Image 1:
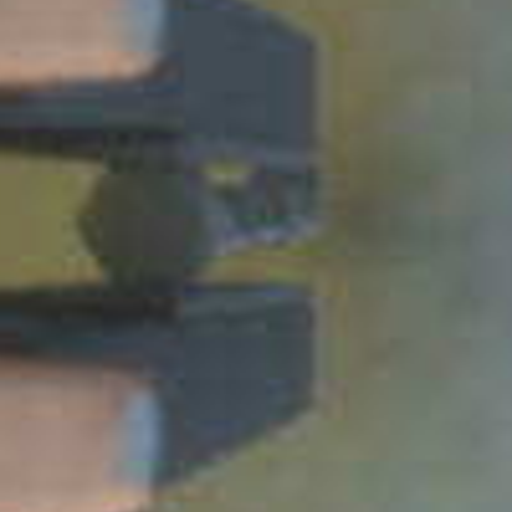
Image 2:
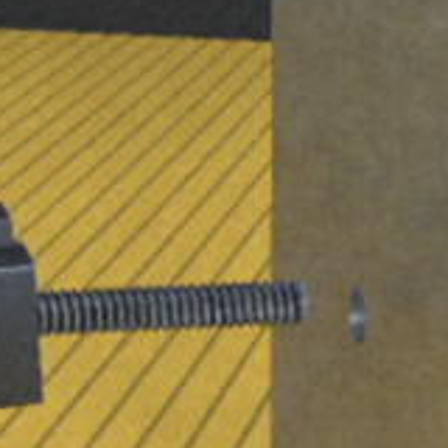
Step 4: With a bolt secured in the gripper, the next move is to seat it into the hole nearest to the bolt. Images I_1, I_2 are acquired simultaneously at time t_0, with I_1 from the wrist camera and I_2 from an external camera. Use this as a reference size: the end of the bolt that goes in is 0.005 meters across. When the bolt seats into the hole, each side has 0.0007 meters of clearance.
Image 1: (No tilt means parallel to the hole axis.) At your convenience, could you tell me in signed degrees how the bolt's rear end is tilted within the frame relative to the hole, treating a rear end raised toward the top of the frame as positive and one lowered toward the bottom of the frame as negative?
-2°

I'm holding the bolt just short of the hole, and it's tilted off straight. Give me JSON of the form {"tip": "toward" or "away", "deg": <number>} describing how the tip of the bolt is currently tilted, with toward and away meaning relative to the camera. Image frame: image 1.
{"tip": "away", "deg": 2}

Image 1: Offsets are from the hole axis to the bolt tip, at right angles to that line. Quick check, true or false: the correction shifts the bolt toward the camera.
False

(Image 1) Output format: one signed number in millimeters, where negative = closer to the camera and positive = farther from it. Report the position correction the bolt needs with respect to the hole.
3

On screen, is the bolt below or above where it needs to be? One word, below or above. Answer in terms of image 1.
below
